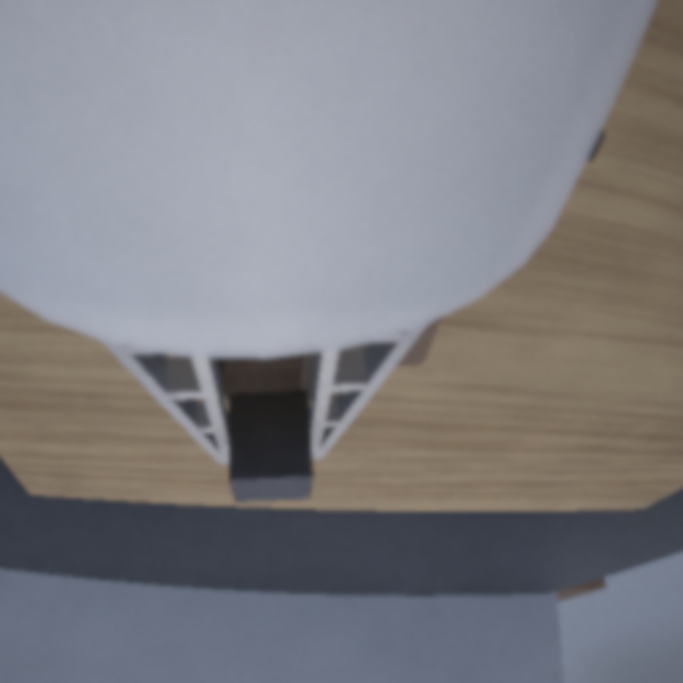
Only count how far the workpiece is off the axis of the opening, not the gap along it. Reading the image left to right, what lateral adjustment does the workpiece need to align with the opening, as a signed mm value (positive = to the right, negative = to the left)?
-2.4 mm

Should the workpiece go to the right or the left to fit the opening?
It should go to the left.

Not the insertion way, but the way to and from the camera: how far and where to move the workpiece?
11.8 mm closer to the camera

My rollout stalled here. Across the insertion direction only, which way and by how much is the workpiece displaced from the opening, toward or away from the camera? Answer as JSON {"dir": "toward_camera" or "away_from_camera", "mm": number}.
{"dir": "away_from_camera", "mm": 11.8}

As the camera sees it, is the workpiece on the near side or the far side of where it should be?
the far side

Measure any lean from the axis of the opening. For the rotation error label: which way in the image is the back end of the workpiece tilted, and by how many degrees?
Right, 2.7°

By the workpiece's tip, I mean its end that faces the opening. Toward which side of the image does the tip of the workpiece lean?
Left

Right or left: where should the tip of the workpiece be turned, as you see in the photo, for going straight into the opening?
right
